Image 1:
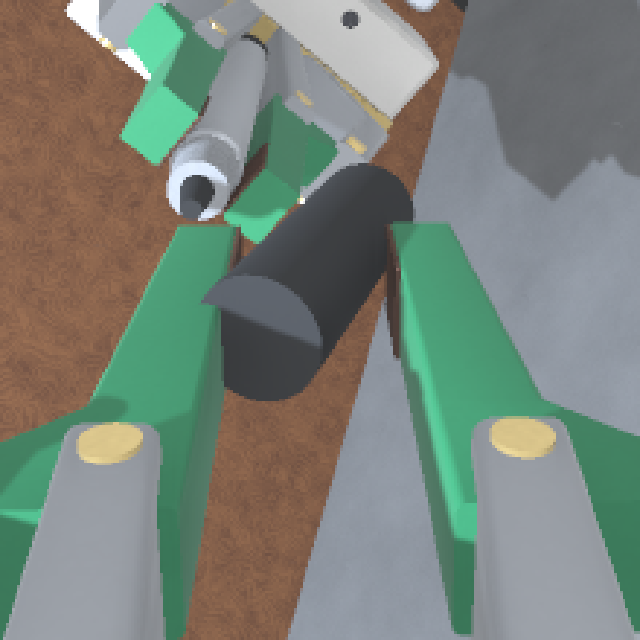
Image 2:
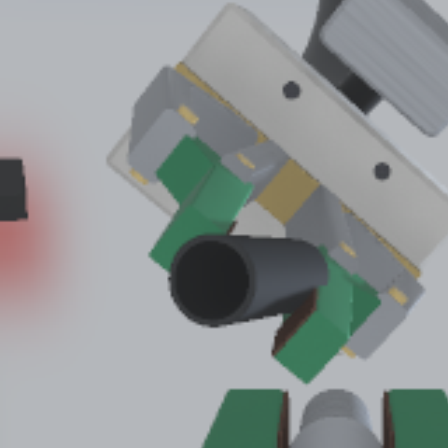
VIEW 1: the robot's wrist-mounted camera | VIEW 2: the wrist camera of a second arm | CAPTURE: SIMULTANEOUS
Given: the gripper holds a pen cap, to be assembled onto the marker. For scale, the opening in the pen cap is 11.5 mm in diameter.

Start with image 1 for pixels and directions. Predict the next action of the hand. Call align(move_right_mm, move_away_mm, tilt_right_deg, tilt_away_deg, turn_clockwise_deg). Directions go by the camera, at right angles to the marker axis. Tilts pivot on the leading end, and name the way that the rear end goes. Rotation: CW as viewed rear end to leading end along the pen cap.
align(-24.5, 3.6, 18, -2, 0)
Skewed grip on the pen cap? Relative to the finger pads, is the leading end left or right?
right
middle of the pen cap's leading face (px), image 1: [366, 210]
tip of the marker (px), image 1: [191, 210]
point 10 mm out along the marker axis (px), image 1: [182, 234]
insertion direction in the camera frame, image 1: [-0.01, -0.29, 0.96]
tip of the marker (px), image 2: [335, 398]
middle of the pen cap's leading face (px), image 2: [211, 280]
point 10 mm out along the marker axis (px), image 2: [335, 376]
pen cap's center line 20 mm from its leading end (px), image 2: [255, 277]
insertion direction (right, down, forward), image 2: [0.00, 0.31, -0.95]
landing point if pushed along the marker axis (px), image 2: [208, 286]
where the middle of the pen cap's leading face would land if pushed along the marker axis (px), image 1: [365, 202]
